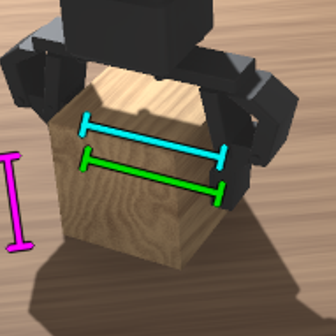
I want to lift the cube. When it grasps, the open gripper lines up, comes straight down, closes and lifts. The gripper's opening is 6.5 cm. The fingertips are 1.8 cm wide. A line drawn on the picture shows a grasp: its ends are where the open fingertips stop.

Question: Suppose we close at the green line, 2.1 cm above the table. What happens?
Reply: It's held firmly, and lifts cleanly.
